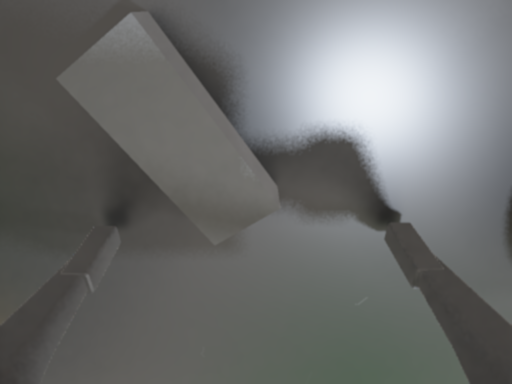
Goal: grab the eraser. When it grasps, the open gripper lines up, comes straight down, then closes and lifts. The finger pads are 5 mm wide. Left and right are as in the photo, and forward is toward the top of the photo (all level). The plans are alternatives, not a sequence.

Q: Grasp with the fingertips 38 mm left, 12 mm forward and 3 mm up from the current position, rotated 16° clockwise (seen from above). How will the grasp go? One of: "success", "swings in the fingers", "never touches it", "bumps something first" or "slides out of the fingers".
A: slides out of the fingers

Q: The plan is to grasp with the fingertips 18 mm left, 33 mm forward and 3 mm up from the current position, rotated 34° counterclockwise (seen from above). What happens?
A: It's held firmly, and lifts cleanly.

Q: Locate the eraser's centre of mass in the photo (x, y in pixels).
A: (185, 141)

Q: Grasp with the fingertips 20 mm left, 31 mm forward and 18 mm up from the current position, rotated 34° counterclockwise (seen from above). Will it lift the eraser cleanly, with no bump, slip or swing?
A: No.

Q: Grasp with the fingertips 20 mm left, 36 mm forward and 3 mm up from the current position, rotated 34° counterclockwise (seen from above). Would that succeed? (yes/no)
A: yes

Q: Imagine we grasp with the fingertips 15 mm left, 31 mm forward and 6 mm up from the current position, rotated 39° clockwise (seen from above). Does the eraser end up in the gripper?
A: Yes
